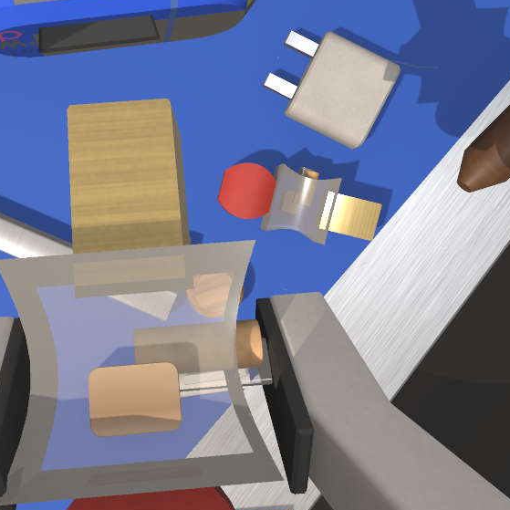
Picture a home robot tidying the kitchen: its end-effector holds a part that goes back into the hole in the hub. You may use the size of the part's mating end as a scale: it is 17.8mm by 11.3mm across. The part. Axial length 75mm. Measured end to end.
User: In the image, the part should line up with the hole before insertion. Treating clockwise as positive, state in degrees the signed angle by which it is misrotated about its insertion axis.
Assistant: -2°

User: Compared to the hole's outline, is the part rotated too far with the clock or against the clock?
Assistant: against

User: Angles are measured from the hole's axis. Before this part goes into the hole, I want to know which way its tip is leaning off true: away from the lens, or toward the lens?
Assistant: Away from the lens

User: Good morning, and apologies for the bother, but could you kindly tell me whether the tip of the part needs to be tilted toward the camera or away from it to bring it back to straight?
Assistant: Toward

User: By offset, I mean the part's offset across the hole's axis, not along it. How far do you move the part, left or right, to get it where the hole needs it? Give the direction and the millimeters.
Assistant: 2 mm left

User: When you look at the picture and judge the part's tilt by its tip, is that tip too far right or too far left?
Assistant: The tip is too far right.

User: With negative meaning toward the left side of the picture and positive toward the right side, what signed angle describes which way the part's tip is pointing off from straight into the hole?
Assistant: +4°
